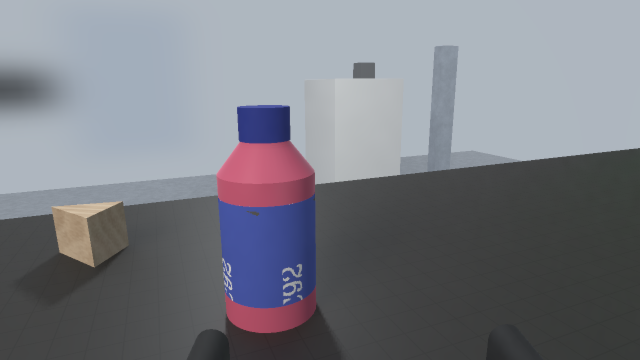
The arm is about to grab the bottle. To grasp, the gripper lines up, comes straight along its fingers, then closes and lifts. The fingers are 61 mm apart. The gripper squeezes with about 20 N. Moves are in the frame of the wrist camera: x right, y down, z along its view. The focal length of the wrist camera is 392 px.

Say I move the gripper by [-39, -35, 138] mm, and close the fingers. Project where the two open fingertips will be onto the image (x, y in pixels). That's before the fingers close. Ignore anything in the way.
[219, 189] and [322, 188]

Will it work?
Yes

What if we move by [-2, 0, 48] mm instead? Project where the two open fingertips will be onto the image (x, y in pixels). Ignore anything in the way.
[254, 293] and [423, 290]
